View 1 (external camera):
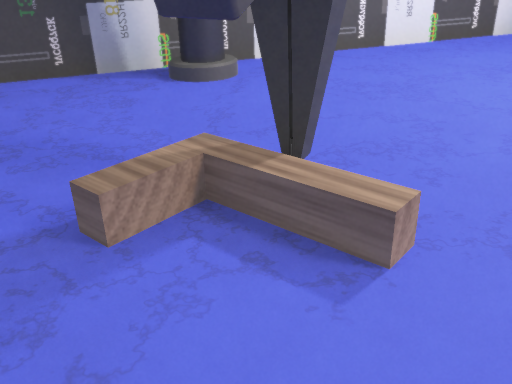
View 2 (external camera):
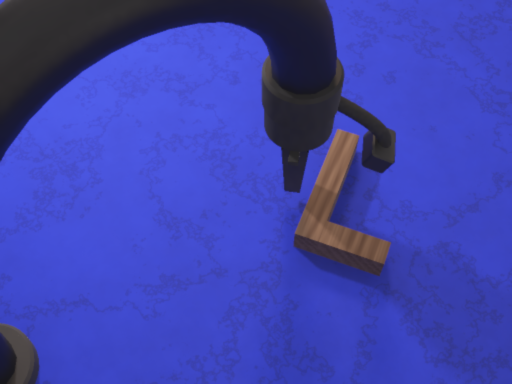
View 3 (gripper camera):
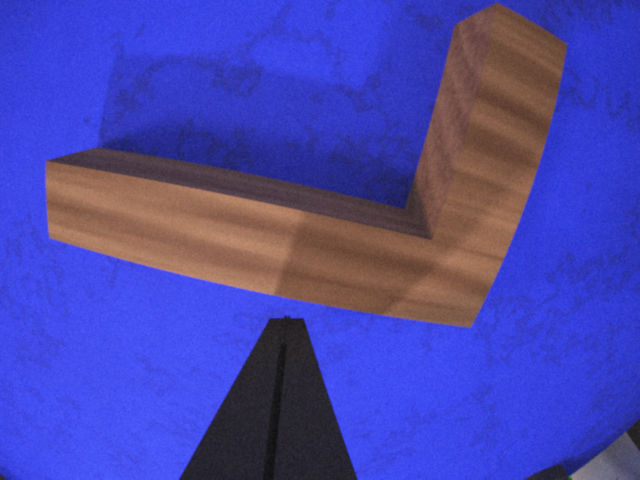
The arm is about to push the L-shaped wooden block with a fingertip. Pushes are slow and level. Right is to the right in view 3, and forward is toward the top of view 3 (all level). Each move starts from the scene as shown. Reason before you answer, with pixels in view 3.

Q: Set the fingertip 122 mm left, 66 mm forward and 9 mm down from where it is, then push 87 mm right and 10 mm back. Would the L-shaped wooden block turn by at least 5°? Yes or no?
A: Center of mass: (335, 195)
Path: (13, 171) to (180, 177)
The line of the push goes through the center of mass.
That leaves almost no lever to turn it.
Answer: No

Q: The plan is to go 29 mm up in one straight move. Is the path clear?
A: Path of the gripper's tip: (288, 334) to (282, 395)
Height above the table: 19 mm to 48 mm
Nothing is in the way.
Answer: Yes.
